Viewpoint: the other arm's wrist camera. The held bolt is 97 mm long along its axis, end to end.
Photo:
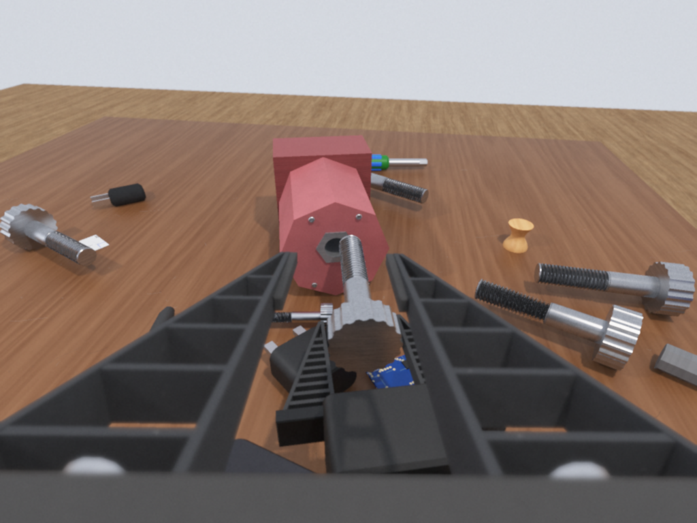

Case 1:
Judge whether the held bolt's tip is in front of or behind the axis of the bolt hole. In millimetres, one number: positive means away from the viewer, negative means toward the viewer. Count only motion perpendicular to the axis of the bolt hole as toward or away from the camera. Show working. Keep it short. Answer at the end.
Tip at [350, 244], bolt hole at [335, 247]
Gap along the axis ≈ 8.7 mm
Pushed straight in, it lands at [348, 237]
Its miss has a component of 6.7 px toward the viewer
Scale that way ≈ 1.19 px/mm
Offset = 6.7 / 1.19 = 5.6 mm
Answer: -5.6
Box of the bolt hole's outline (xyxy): [324, 238, 347, 257]
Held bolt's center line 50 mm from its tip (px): [356, 289]
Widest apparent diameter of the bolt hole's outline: 23 px
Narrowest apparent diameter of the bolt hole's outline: 19 px
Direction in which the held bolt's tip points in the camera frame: [-0.07, -0.56, 0.82]
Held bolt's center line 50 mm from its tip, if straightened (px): [362, 288]
